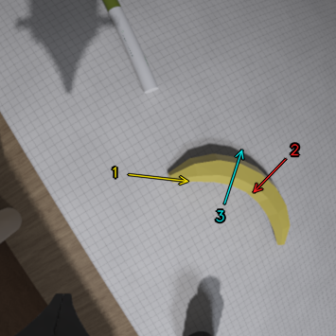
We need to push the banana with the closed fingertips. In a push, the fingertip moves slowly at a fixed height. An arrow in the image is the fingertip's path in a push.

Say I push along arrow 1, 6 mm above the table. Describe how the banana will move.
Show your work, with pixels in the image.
The push goes from (128, 174) to (187, 181).
In the image, it goes mostly right.
The center of mass is at (247, 187).
The push's line passes through the center of mass.
Pushing right, through the center of mass, slides it with almost no turn.
Answer: It slides along with almost no turn.
